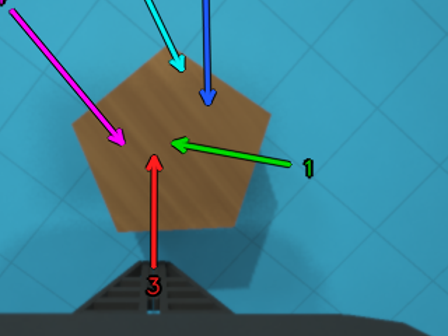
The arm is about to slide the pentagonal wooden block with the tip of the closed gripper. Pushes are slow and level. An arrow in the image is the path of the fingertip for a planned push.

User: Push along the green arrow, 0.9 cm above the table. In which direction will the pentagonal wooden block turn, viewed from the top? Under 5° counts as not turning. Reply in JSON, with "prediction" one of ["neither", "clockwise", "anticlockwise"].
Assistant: {"prediction": "neither"}
